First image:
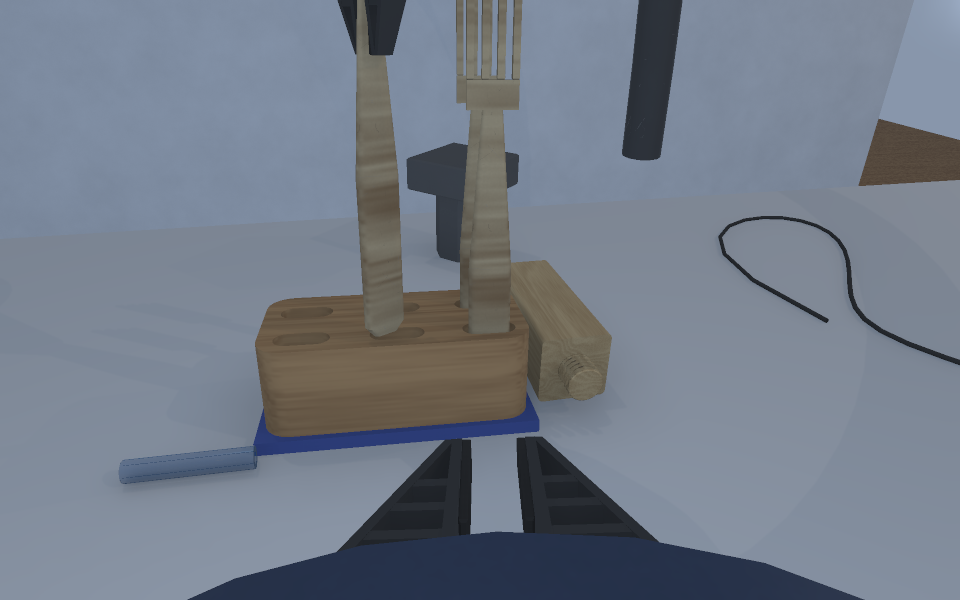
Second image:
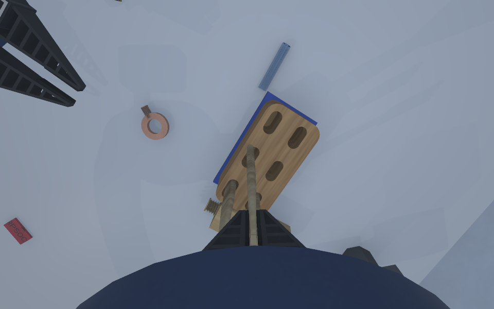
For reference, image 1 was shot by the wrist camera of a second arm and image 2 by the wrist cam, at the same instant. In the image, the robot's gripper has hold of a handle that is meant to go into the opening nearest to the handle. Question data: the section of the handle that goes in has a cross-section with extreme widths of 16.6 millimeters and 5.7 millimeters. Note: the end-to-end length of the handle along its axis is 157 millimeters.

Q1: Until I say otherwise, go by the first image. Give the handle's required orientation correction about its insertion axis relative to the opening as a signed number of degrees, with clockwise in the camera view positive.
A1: 33°
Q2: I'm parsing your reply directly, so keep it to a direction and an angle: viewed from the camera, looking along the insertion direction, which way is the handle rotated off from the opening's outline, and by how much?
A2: counterclockwise 33°
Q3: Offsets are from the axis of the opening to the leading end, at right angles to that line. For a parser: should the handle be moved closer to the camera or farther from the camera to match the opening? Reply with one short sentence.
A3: It should be moved farther from the camera.
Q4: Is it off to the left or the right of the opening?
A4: left
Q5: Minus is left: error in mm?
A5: -5 mm
